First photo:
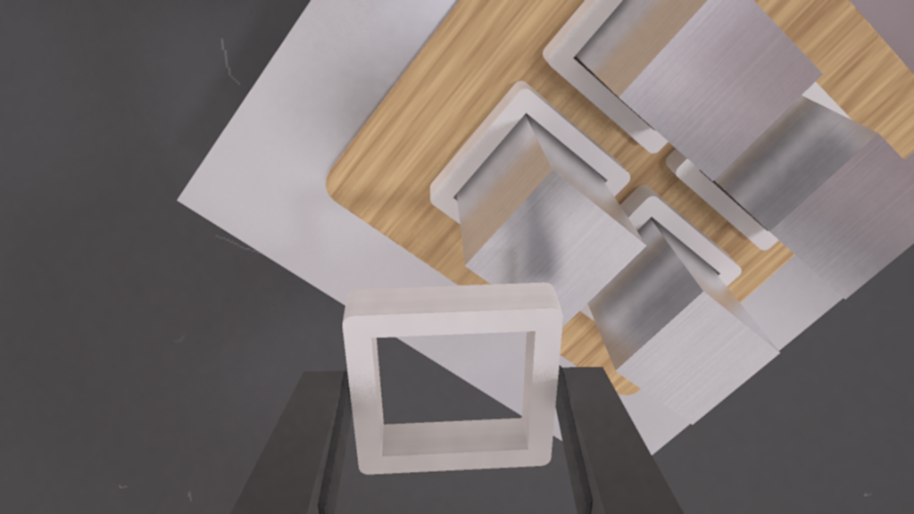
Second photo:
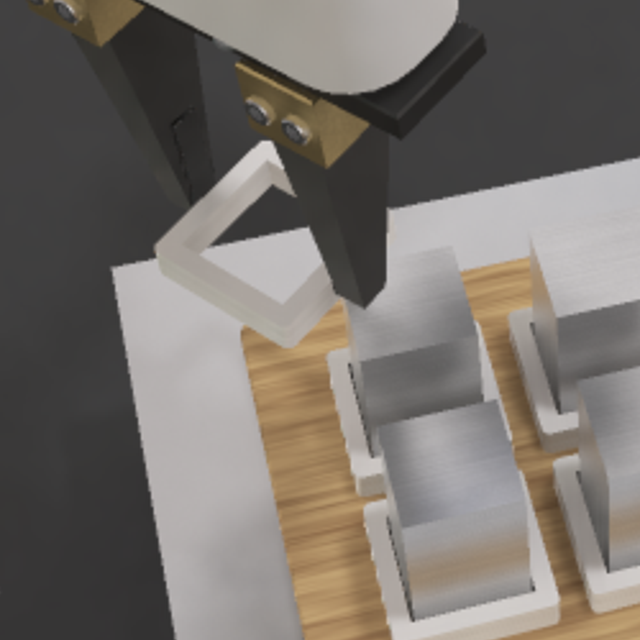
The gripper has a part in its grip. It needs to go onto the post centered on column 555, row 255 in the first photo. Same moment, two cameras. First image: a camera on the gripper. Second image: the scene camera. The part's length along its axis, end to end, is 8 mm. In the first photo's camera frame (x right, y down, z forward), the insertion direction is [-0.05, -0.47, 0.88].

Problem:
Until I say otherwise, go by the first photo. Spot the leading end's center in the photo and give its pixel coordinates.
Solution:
[452, 367]
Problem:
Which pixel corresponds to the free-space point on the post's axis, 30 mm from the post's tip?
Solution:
[592, 351]
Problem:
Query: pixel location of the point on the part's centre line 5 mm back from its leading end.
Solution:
[453, 386]
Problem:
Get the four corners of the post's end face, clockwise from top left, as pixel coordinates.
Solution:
[552, 170], [646, 245], [558, 331], [464, 265]
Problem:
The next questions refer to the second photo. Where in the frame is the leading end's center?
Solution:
[279, 254]
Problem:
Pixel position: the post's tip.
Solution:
[407, 302]
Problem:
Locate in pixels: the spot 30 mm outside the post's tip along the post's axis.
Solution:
[396, 207]
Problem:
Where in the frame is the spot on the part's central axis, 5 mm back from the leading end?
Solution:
[276, 238]
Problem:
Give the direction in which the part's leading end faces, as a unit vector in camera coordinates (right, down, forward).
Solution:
[-0.03, 0.63, 0.78]
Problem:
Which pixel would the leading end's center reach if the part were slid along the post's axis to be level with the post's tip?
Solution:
[287, 300]
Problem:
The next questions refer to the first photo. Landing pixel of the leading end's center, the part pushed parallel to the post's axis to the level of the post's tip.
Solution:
[449, 319]
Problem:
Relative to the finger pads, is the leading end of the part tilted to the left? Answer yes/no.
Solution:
Yes
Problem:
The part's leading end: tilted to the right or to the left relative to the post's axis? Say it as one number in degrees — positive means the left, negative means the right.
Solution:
0
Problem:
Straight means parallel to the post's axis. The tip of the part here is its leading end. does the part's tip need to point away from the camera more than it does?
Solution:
yes
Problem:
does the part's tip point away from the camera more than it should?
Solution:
no
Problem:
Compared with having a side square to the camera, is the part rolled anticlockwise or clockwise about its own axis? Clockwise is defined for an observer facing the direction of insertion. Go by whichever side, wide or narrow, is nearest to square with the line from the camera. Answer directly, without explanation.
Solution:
Clockwise
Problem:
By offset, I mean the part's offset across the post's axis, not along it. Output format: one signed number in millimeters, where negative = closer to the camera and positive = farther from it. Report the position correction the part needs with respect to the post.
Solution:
-9.2
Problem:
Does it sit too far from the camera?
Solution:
Yes.
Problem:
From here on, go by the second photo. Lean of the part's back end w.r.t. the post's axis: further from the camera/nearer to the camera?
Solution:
Nearer
